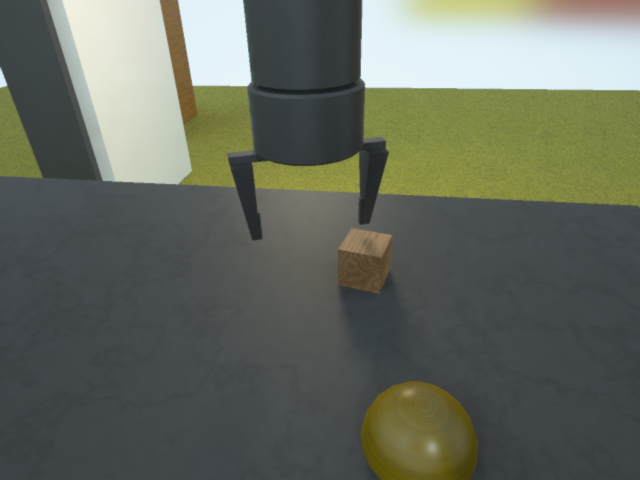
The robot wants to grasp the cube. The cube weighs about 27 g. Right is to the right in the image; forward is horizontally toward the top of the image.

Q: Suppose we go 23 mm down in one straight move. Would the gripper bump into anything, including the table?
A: Yes.
